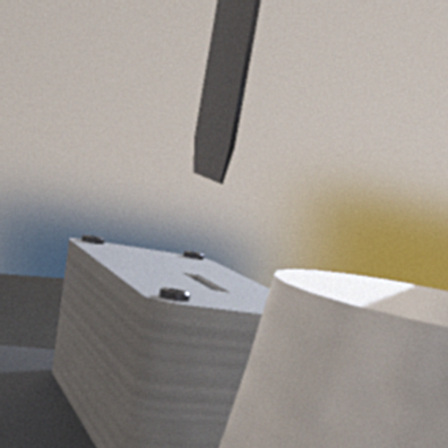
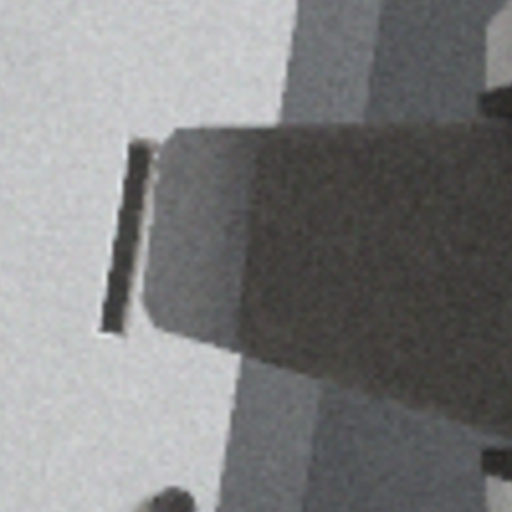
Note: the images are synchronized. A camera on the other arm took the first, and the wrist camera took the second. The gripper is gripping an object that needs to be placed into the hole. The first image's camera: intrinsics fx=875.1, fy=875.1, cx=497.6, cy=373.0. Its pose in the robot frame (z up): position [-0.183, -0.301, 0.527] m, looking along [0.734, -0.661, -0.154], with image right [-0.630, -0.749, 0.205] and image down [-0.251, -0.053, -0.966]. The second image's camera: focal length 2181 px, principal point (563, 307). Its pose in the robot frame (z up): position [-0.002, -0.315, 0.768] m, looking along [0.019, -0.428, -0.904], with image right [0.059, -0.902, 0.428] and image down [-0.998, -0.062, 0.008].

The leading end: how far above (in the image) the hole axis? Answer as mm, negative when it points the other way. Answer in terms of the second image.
0.9
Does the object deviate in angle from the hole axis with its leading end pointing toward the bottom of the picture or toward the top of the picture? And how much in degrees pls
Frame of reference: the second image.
Up, 3.4°
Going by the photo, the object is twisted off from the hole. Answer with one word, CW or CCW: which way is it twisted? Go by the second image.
CCW
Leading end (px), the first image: (207, 178)
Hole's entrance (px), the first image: (205, 282)
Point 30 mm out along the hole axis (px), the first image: (226, 147)
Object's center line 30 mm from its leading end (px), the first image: (231, 37)
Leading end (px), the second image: (152, 226)
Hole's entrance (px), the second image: (126, 238)
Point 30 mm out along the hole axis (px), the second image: (194, 232)
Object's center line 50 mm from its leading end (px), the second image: (288, 244)
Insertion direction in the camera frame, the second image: [-0.43, -0.01, 0.90]
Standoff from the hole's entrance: 22.7 mm
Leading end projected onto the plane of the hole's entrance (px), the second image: (104, 230)
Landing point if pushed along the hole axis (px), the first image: (191, 280)
